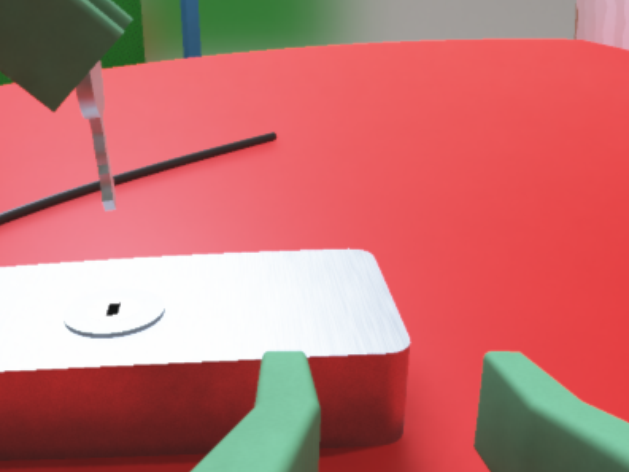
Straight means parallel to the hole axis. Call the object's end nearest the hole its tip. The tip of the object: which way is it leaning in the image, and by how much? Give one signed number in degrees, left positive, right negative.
-3°
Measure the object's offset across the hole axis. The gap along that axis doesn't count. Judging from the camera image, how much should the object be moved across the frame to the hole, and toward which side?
2.1 mm toward the left
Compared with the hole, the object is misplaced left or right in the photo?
Right
